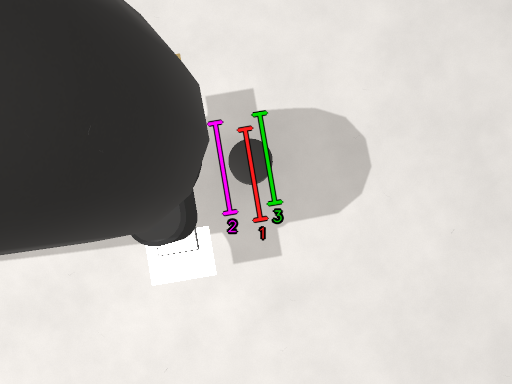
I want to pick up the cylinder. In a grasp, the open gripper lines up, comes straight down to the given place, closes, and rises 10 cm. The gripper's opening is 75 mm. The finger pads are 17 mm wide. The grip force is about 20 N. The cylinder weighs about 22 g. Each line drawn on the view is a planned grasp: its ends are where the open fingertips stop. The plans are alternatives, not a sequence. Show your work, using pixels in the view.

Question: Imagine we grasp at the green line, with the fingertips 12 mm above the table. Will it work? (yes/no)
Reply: Open fingertips: (259, 113) and (274, 202)
Way in: clear.
The fingers overlap it by 13 mm from their tips.
Width at the pads: 33 mm
Once gripped, the pads press on it about 15° from head-on.
Weight: about 22 g
Center of mass: (250, 162), 12 mm horizontally from the middle of where it's gripped
The pads can hold that.
Answer: yes

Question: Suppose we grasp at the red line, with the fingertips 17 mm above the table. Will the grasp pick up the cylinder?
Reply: Open fingertips: (245, 129) and (260, 219)
Way in: clear.
The fingers overlap it by 7 mm from their tips.
Width at the pads: 35 mm
Once gripped, the pads press on it head-on.
Weight: about 22 g
Center of mass: (250, 162), 0 mm horizontally from the middle of where it's gripped
The pads can hold that.
Answer: Yes
